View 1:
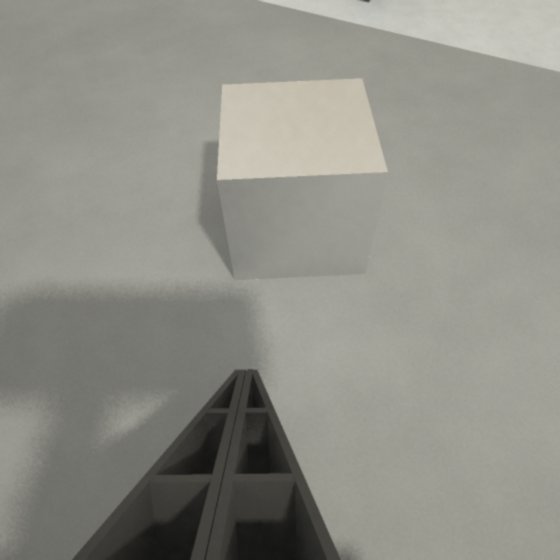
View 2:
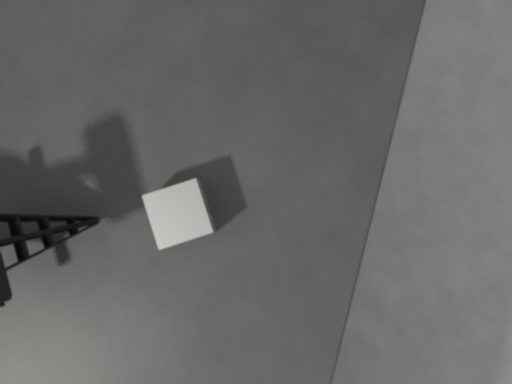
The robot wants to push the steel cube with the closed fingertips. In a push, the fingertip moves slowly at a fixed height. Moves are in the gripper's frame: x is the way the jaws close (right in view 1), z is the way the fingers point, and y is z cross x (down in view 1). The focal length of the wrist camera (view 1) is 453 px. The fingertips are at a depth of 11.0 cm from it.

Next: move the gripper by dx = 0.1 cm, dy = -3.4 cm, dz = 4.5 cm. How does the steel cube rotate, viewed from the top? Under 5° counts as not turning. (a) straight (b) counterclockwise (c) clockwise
c

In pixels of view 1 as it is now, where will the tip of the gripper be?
(257, 221)

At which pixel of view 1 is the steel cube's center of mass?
(296, 182)
